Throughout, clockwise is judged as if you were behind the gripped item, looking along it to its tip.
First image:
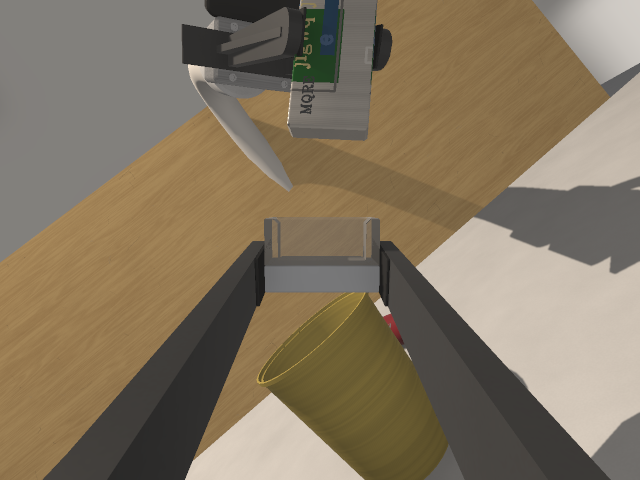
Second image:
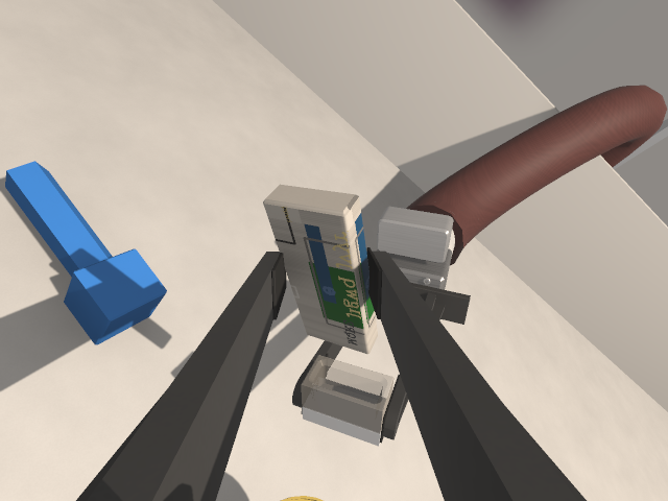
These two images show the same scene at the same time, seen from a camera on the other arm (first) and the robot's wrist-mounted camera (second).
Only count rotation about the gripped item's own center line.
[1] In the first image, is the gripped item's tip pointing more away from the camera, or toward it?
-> Toward
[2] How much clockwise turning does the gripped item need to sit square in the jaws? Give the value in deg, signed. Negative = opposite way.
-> -27
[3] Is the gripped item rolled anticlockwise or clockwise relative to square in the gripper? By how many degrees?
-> Clockwise, 27°
